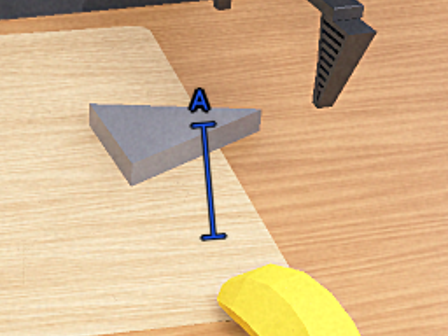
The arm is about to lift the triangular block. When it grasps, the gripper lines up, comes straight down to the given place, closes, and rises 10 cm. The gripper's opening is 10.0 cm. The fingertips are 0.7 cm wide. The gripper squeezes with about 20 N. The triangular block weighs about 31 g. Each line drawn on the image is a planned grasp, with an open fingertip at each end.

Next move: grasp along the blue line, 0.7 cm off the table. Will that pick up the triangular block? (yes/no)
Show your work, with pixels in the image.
Open fingertips: [213, 236] and [203, 124]
Way in: a finger hits the triangular block at [198, 114].
Answer: no
